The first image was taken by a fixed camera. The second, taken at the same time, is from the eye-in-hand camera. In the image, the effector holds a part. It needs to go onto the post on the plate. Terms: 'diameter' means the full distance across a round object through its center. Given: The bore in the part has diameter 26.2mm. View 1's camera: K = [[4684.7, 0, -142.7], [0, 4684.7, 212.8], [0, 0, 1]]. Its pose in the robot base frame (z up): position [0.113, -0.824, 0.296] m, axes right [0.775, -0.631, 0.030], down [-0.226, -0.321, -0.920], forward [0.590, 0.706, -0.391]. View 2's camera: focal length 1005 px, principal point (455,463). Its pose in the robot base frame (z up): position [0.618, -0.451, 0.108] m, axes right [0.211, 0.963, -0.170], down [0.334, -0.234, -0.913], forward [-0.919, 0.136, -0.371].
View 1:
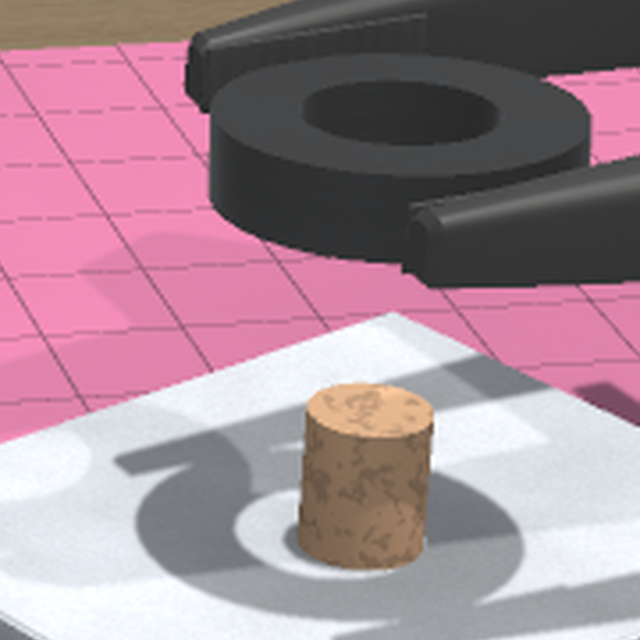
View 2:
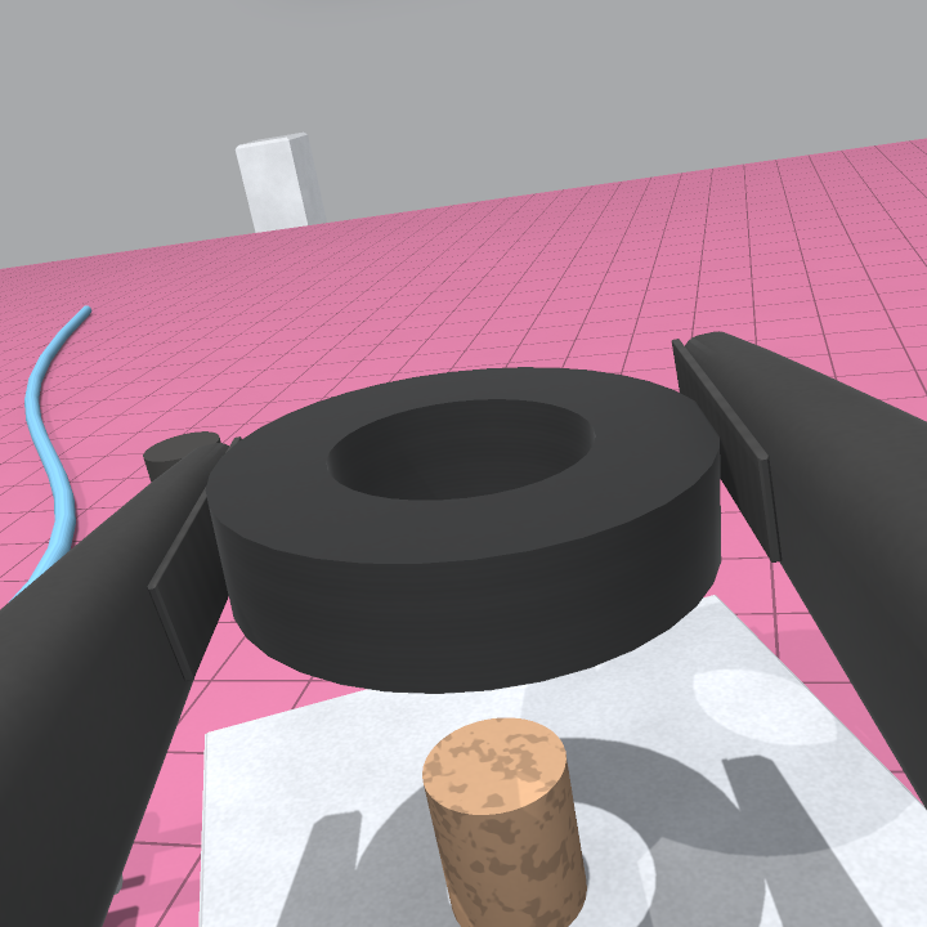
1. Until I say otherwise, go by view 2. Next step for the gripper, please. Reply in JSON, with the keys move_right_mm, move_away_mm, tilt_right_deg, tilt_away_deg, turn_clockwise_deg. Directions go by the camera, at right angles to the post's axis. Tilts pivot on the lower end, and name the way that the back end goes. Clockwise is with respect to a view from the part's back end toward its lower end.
{"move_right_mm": -2.0, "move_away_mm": 3.1, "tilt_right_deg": -3, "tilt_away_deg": 0, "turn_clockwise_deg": 0}
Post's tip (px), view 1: (370,410)
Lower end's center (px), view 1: (396,199)
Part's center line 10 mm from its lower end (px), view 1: (399,126)
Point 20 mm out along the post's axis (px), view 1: (381,271)
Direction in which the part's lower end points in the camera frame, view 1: [0.00, 0.94, 0.34]
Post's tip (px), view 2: (493,763)
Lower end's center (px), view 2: (472,552)
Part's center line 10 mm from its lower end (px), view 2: (462,462)
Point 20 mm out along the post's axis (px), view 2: (464,614)
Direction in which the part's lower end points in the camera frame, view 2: [0.11, 0.92, 0.37]
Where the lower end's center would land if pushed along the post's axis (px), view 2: (514,777)
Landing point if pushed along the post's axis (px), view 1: (380,399)
